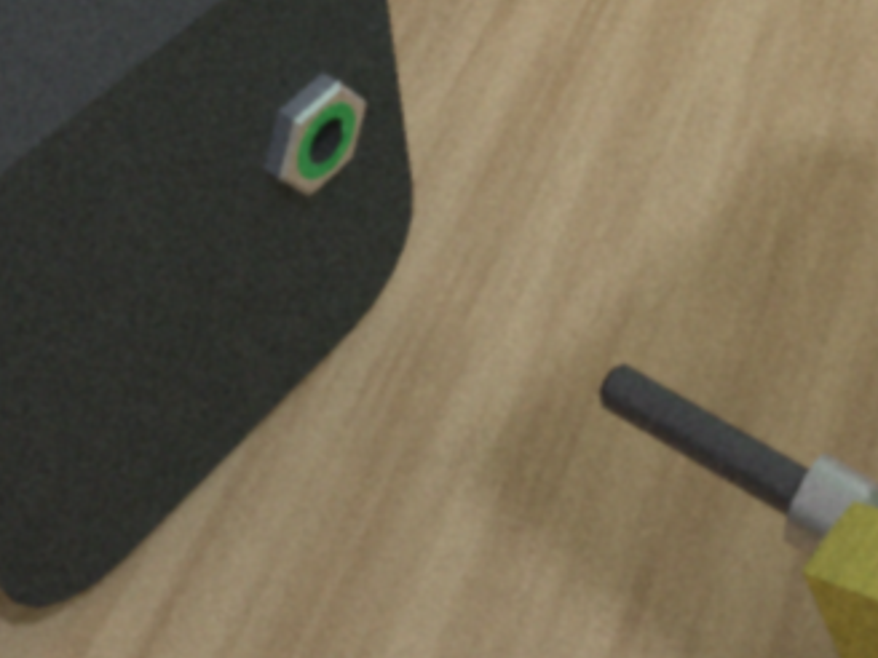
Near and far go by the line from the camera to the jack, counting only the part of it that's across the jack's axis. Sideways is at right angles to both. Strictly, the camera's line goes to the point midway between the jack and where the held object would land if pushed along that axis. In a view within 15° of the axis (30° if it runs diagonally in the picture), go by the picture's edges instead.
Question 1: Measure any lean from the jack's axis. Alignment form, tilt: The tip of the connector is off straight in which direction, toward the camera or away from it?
The tip is off straight by 3° toward the camera.
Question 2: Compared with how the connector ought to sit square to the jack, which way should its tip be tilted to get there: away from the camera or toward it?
Away from the camera
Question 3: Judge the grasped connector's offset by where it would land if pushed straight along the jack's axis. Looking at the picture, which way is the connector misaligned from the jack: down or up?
Down
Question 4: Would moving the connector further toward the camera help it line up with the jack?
Yes
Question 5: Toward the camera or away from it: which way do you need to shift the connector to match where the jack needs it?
Toward
